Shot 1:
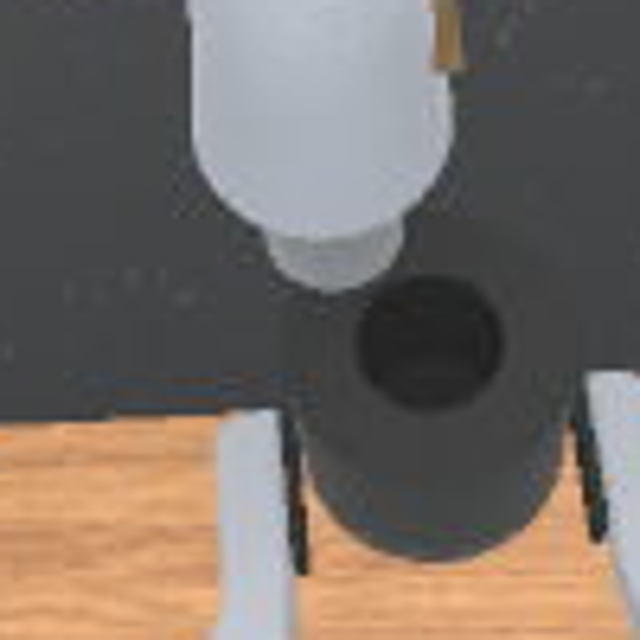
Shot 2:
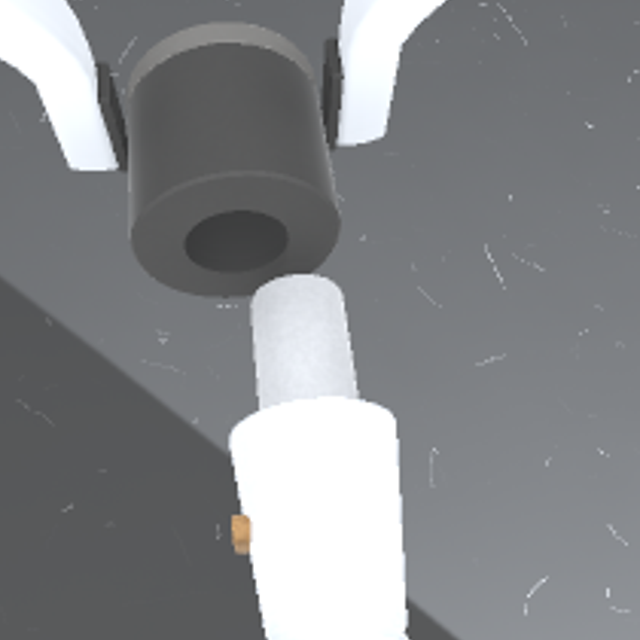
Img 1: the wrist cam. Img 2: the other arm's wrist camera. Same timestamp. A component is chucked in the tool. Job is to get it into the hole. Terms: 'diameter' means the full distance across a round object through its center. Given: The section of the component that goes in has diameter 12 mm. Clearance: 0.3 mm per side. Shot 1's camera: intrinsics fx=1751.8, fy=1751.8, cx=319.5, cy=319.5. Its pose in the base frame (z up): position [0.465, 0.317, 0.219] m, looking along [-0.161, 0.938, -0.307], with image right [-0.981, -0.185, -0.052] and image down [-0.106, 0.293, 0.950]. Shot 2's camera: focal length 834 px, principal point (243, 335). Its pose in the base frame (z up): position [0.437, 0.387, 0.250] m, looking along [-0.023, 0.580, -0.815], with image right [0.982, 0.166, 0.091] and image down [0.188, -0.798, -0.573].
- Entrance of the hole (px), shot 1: (429, 342)
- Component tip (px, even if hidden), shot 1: (334, 229)
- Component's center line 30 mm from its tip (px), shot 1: (314, 44)
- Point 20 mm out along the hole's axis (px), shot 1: (424, 238)
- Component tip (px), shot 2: (296, 299)
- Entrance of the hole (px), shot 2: (236, 243)
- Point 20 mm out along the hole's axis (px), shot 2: (252, 393)
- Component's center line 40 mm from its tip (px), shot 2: (334, 617)
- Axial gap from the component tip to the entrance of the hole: 2.4 mm
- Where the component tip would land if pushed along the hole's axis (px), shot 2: (294, 284)
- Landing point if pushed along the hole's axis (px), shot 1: (335, 241)
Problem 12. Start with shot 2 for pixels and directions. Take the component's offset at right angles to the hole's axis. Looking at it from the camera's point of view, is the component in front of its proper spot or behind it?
behind
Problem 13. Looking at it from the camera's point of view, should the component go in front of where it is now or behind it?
front
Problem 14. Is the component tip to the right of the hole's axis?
Yes
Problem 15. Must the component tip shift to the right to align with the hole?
No
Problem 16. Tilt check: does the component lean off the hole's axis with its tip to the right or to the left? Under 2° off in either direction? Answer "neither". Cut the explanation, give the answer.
neither
